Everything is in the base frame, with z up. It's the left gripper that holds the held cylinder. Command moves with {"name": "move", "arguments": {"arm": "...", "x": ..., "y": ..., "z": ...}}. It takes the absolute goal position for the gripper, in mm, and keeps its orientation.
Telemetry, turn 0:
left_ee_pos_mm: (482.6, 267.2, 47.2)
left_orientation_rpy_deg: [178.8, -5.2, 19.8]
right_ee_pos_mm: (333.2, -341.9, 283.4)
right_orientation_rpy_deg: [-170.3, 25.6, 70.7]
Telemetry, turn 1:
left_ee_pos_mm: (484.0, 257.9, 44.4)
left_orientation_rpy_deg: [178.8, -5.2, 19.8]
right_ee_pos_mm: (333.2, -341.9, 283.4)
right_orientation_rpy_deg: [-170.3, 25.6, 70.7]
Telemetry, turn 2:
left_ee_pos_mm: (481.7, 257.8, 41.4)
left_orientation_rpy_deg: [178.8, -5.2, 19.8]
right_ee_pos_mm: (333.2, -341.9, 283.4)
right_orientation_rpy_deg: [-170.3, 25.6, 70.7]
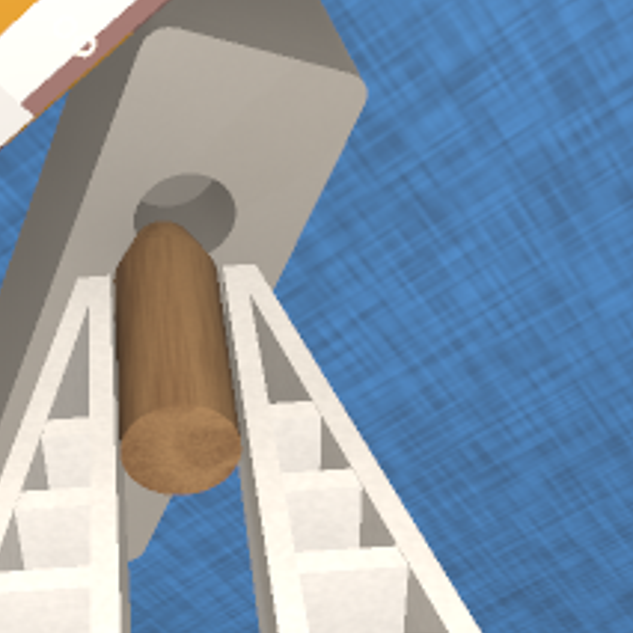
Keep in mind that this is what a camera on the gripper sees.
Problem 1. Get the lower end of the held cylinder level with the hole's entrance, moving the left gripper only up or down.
{"name": "move", "arguments": {"arm": "left", "x": 481.7, "y": 257.8, "z": 39.4}}
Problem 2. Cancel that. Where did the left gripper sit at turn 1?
(484.0, 257.9, 44.4)
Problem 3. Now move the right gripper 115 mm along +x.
{"name": "move", "arguments": {"arm": "right", "x": 448.2, "y": -341.9, "z": 283.4}}
